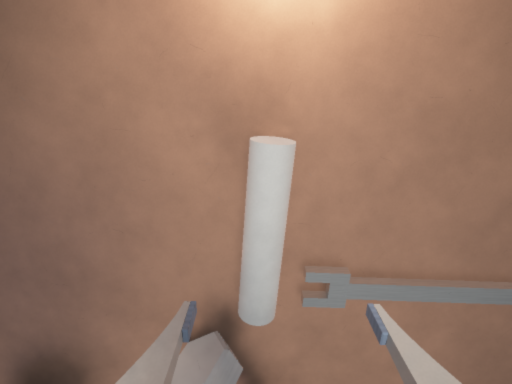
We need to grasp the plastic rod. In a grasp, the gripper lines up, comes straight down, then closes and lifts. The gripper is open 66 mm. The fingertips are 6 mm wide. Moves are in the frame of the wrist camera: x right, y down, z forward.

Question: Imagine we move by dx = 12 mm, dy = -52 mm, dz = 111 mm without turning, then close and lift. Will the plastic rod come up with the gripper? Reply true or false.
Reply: true

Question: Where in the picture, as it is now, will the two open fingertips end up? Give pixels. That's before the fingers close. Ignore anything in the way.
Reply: [241, 181] and [326, 182]

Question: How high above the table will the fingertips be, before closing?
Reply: 8 mm
